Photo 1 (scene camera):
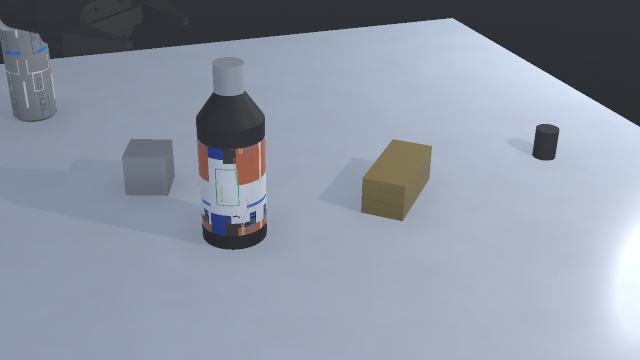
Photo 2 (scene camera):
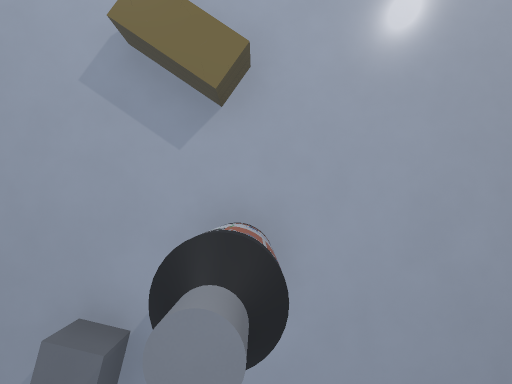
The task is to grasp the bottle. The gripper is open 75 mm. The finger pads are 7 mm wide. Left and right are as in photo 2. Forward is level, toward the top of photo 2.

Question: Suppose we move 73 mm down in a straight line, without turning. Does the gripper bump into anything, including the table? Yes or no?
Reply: No
